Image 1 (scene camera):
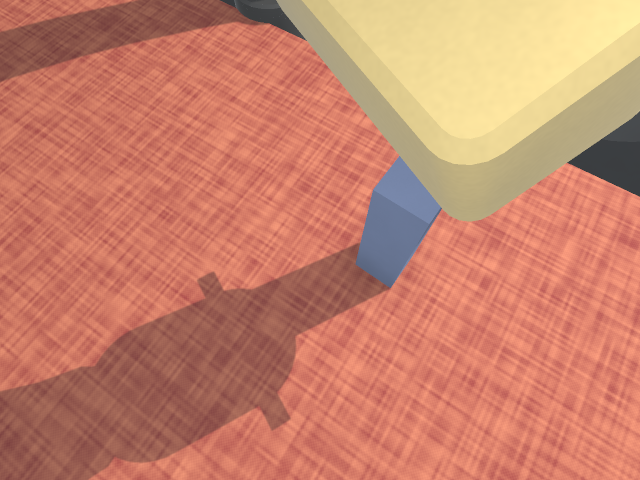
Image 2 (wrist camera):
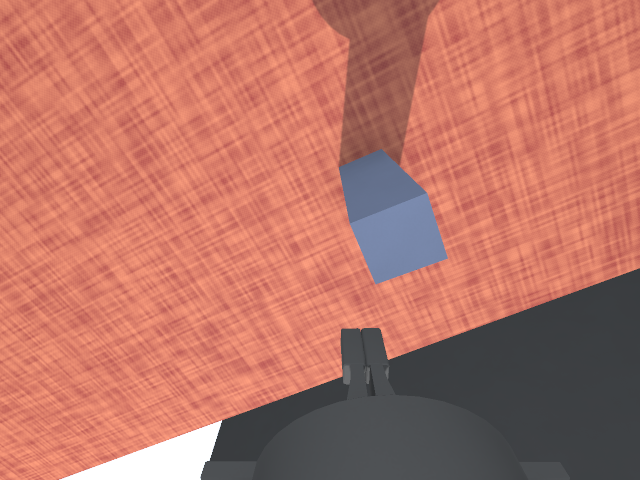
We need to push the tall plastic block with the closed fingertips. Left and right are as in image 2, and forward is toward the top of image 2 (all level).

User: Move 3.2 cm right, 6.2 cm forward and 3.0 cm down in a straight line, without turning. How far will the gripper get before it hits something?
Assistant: About 3.3 cm
